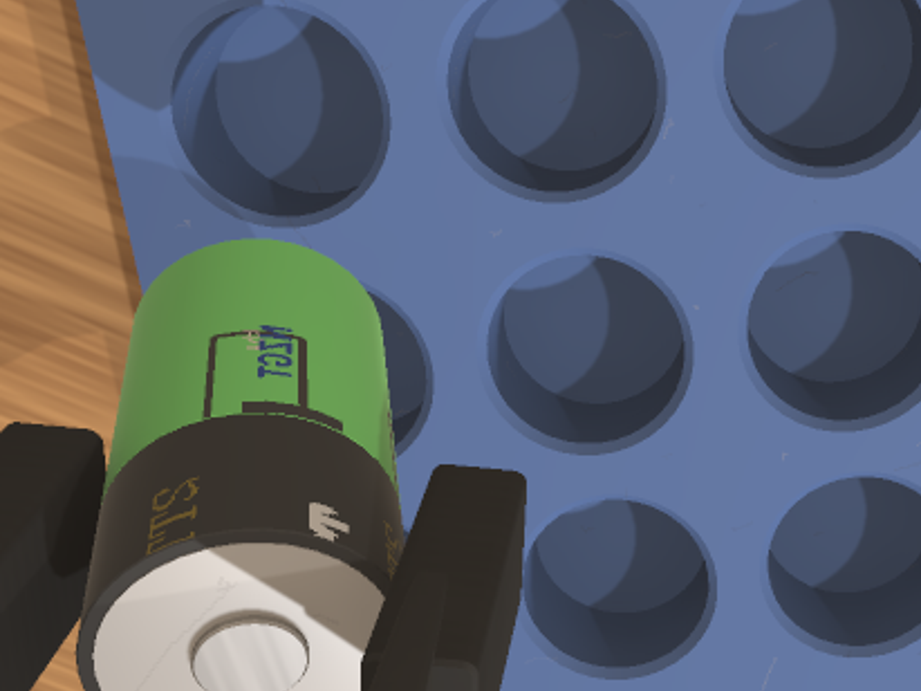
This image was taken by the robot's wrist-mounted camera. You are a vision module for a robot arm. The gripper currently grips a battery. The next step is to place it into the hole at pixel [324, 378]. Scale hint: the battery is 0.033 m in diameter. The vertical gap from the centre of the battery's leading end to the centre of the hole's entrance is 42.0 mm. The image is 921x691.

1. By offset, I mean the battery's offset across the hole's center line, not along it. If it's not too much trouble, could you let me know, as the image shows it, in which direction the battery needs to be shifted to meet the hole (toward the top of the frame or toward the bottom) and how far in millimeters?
Toward the bottom of the frame, 19.2 mm
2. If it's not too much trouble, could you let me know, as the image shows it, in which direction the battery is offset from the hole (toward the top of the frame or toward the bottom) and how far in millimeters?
Toward the top of the frame, 19.2 mm
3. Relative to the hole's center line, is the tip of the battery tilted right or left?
left
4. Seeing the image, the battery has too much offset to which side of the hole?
The right
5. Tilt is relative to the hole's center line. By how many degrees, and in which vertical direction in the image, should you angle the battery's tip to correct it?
16° down
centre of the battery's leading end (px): (260, 342)
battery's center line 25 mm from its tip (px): (257, 448)
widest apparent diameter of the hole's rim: 204 px
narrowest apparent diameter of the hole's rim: 183 px
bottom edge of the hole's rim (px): (333, 470)
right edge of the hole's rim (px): (424, 377)
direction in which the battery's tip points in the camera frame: [-0.27, -0.54, 0.80]
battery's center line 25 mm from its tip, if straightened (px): (197, 401)
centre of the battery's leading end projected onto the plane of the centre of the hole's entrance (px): (337, 270)
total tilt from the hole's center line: 21 degrees
